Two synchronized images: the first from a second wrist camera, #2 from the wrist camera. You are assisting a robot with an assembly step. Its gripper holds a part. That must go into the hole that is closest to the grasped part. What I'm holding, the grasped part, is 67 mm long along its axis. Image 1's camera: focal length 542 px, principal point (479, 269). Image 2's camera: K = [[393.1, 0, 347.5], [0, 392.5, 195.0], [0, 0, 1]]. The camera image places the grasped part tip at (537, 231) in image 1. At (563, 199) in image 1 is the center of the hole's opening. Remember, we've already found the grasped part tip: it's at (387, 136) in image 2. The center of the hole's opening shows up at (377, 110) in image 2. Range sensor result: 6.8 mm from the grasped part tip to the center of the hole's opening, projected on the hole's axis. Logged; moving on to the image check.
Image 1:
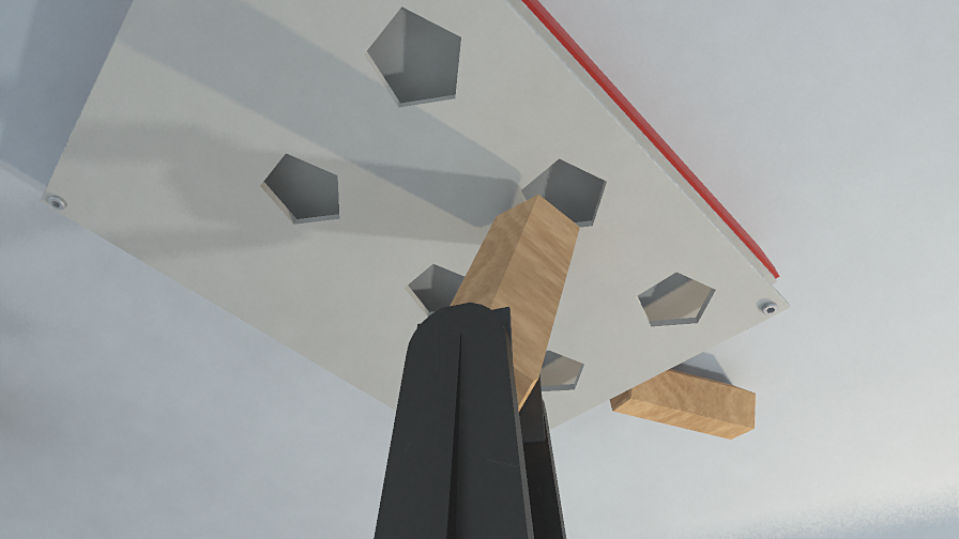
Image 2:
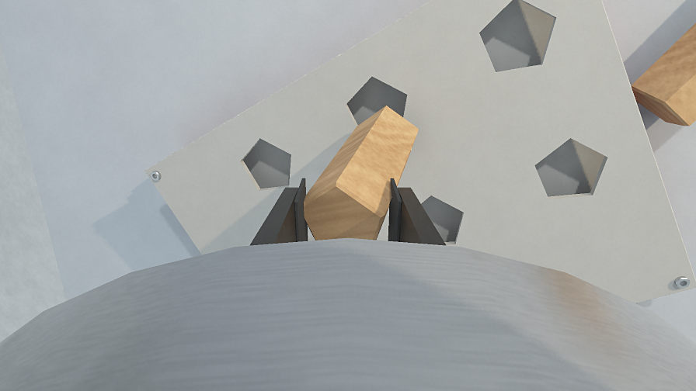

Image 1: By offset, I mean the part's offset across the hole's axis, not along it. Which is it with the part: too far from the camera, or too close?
Too far from the camera, 8 mm.
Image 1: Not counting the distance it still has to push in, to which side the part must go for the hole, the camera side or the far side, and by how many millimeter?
To the camera side, 8 mm.
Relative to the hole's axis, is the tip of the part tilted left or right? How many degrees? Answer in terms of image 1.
Right, 12°
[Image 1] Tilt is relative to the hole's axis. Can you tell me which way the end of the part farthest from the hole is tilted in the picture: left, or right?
Left
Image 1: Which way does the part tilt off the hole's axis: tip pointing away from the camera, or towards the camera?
Away
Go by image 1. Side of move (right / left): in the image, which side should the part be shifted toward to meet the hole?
Right
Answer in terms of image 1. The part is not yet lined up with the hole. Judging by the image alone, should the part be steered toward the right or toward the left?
Toward the right
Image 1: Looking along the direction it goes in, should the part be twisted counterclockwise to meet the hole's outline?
Yes.
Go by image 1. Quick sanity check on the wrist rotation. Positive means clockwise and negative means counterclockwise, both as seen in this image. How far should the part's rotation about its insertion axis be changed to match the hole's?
-9°
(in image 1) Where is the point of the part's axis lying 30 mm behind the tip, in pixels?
(516, 287)
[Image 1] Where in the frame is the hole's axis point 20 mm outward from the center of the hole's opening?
(566, 234)
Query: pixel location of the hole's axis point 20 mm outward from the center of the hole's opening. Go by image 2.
(370, 118)
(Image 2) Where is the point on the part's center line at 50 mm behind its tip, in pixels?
(355, 195)
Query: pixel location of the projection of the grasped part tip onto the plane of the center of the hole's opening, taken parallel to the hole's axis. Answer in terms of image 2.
(389, 133)
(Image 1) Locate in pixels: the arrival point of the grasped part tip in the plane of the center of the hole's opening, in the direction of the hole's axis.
(537, 220)
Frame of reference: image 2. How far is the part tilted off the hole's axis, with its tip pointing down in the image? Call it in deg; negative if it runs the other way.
-11
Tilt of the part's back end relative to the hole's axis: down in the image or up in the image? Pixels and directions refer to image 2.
Down
